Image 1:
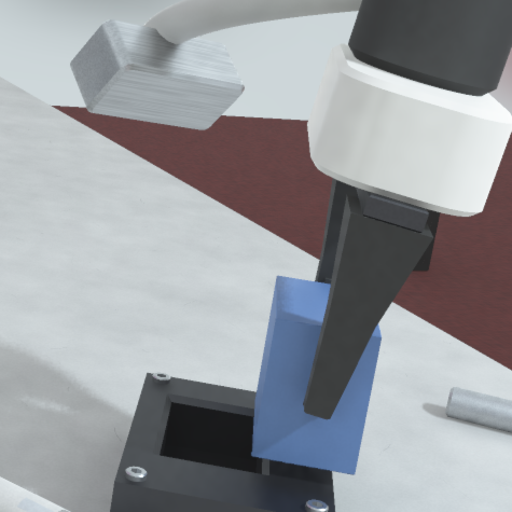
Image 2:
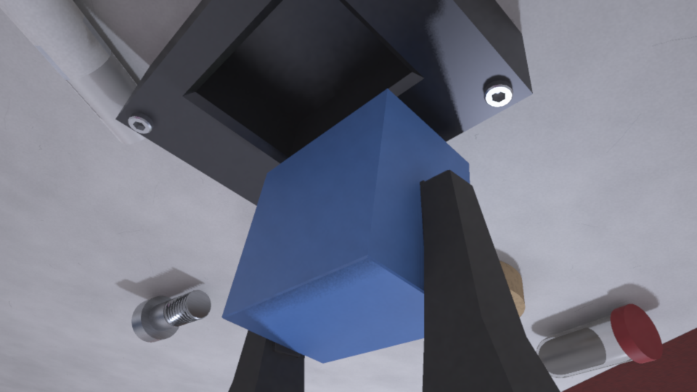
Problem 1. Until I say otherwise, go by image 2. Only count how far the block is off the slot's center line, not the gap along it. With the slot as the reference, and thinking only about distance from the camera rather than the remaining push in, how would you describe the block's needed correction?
Closer to the camera
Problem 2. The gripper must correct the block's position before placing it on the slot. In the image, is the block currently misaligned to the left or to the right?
To the right
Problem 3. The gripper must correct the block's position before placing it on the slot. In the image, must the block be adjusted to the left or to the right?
To the left
